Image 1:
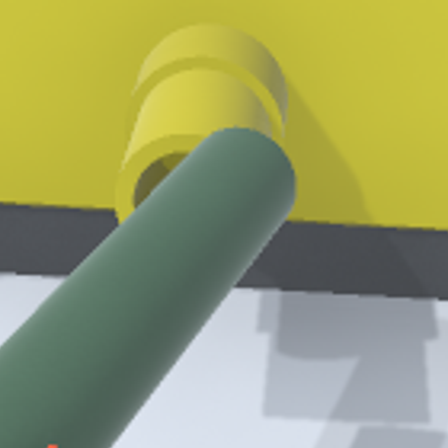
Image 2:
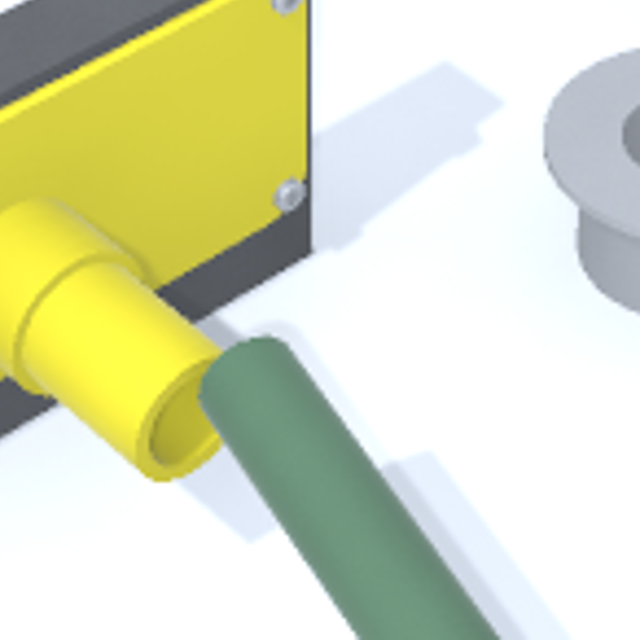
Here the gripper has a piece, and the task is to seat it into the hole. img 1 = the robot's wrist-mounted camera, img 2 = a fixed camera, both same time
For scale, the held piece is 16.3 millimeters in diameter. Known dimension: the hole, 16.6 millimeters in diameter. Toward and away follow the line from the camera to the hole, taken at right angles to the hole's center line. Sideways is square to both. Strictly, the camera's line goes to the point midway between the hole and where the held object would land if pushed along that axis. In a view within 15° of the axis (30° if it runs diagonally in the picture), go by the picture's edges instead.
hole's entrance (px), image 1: [188, 204]
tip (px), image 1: [242, 181]
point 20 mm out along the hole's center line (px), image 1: [175, 262]
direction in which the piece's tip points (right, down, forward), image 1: [0.26, -0.50, 0.82]
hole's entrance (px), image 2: [192, 419]
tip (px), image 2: [246, 379]
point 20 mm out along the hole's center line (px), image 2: [276, 490]
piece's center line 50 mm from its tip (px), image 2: [397, 595]
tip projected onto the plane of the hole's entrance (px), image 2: [232, 367]
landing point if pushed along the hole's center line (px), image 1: [244, 172]

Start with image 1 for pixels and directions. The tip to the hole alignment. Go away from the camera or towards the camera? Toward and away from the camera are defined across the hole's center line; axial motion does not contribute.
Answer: away

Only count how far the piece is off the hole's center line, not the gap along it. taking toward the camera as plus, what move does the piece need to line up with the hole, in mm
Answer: -7 mm

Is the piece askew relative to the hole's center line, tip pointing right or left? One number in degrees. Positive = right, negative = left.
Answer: +14

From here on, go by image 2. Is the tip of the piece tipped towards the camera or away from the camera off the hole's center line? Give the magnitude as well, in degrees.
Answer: away, 8 degrees

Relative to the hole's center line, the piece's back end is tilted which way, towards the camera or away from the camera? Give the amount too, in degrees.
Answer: towards, 8 degrees
